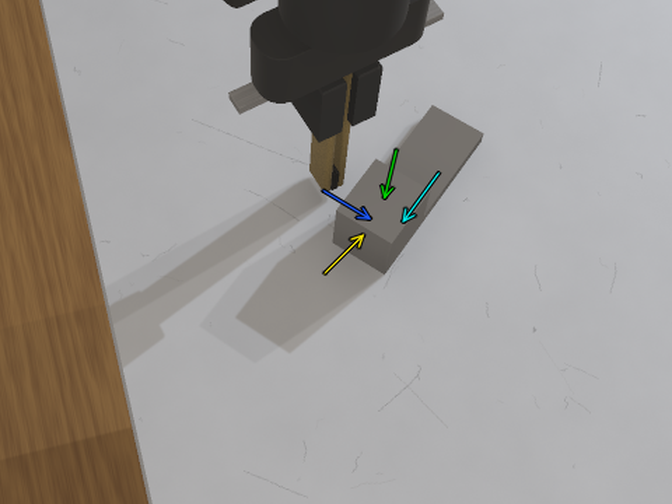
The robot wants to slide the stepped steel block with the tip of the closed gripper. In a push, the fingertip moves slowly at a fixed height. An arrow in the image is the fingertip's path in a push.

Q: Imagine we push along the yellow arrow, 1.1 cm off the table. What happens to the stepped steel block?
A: It slides along with almost no turn.
